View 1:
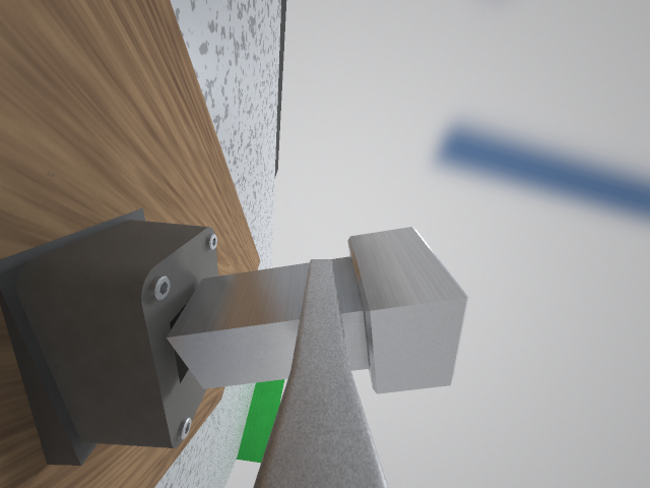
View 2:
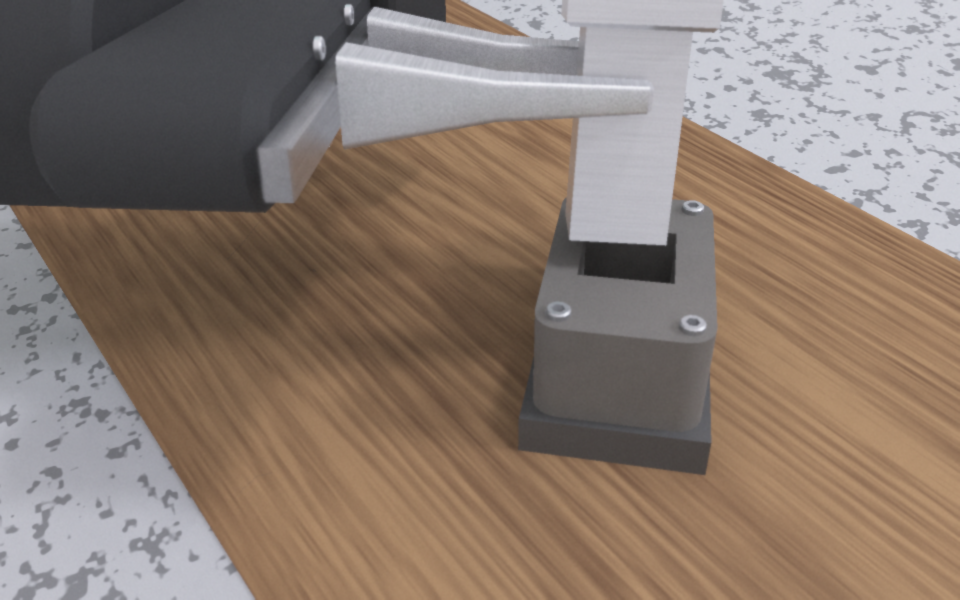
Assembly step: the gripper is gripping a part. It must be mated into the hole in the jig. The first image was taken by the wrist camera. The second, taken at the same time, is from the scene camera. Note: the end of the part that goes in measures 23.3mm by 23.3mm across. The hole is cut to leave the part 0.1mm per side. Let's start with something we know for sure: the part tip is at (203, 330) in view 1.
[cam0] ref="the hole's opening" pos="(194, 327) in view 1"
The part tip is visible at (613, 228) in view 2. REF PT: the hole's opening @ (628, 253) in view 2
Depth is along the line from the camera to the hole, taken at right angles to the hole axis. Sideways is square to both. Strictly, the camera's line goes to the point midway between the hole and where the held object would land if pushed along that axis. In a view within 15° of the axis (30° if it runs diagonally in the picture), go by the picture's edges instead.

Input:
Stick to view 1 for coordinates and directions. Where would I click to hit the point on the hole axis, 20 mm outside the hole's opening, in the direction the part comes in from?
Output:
(254, 332)

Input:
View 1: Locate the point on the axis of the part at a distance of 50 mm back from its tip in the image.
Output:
(362, 309)

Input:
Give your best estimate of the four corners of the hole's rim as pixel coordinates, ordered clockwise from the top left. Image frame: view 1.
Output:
(207, 278), (211, 330), (179, 384), (169, 323)

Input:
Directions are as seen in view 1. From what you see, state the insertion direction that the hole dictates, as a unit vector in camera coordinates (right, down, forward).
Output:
[-1.00, -0.09, -0.03]

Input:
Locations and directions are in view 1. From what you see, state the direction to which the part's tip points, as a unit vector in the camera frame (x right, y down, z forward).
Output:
[-0.99, 0.15, 0.06]

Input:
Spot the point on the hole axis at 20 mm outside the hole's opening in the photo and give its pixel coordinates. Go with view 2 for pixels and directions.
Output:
(635, 183)

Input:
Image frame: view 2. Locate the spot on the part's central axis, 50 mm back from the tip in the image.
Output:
(634, 21)

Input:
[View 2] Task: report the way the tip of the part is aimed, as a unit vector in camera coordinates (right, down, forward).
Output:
[-0.04, 0.93, 0.37]

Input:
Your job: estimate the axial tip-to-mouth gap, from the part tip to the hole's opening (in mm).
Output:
5.0 mm

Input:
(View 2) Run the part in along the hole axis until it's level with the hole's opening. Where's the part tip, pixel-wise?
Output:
(611, 245)

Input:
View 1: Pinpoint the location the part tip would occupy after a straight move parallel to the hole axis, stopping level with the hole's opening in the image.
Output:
(186, 329)

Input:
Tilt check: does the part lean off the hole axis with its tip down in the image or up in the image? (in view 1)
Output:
down

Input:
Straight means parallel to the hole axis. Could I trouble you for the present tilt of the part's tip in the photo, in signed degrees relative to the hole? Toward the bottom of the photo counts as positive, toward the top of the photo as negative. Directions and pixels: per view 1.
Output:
+11°

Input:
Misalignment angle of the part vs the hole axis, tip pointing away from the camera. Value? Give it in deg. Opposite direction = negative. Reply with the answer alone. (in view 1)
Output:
+10

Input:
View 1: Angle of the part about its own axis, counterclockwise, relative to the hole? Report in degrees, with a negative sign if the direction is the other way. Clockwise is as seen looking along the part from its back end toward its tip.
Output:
+8

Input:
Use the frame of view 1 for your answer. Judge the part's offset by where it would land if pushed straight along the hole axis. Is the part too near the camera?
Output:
Yes

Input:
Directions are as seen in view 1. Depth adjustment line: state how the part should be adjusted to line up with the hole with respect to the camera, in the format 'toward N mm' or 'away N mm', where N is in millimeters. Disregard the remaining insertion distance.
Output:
away 5.3 mm

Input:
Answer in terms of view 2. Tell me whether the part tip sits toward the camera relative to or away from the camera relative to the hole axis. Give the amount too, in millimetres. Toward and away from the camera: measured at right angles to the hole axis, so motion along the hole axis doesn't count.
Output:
away, 3.1 mm

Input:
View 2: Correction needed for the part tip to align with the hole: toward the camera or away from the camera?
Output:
toward

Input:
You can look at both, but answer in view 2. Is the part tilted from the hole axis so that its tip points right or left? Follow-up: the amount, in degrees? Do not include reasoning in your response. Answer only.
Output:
left, 1°

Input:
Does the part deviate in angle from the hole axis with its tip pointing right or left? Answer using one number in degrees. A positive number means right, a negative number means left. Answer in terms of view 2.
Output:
-1
